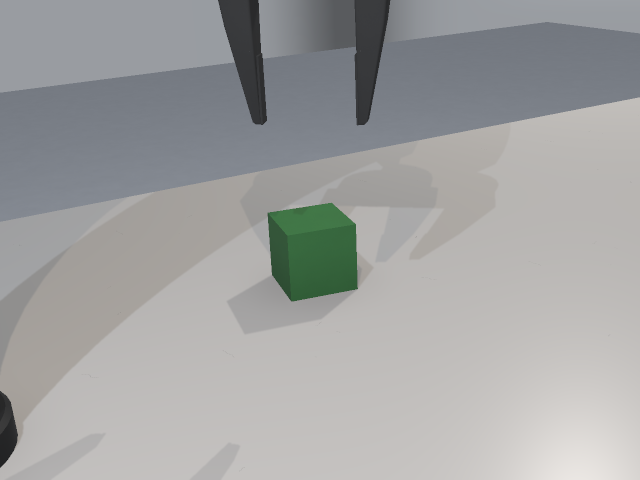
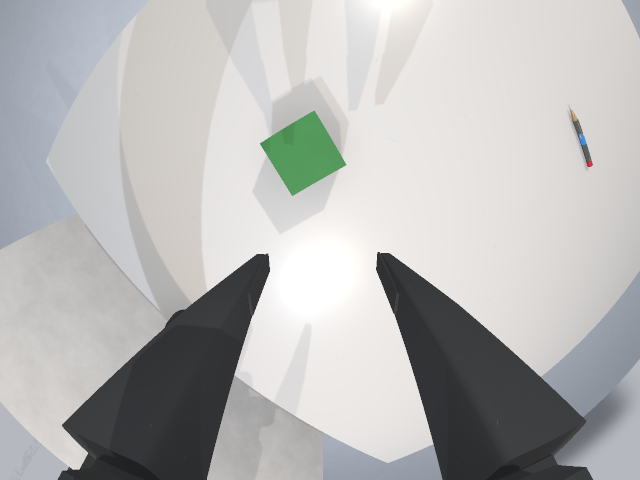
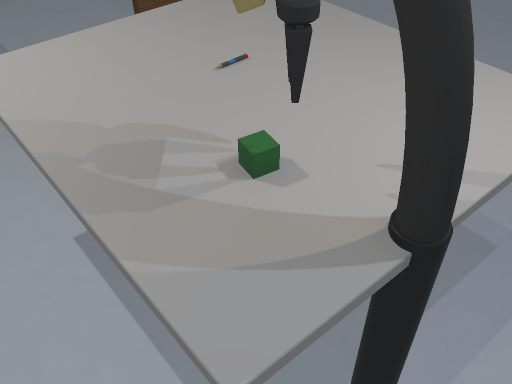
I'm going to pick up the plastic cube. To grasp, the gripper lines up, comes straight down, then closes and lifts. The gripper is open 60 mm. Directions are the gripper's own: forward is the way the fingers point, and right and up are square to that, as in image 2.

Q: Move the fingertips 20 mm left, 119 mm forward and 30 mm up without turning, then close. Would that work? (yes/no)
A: no

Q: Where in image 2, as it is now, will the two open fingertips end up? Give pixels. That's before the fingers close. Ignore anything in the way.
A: (270, 180) and (332, 179)

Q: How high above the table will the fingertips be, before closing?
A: 19 mm
